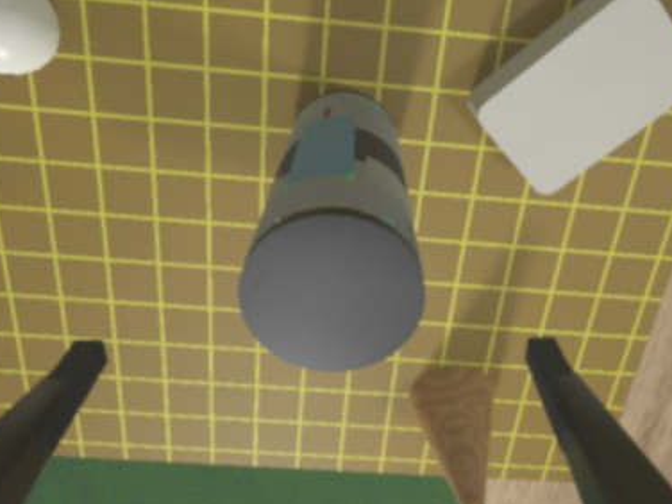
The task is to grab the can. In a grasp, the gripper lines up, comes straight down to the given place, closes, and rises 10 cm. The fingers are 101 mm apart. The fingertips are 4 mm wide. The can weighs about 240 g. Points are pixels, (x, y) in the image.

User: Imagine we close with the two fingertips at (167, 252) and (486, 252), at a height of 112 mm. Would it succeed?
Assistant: Yes
